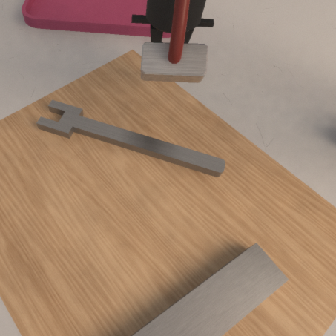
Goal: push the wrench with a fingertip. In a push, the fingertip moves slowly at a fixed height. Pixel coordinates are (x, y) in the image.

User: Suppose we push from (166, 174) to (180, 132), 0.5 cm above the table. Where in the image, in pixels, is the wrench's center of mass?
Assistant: (120, 137)

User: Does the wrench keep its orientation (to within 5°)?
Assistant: No
